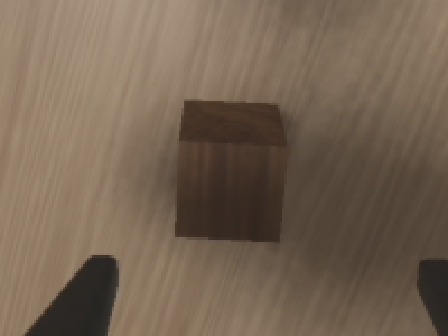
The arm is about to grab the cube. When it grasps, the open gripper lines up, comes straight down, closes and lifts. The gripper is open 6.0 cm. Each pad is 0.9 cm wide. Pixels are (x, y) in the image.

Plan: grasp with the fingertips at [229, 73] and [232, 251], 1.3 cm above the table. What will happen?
It's held firmly, and lifts cleanly.
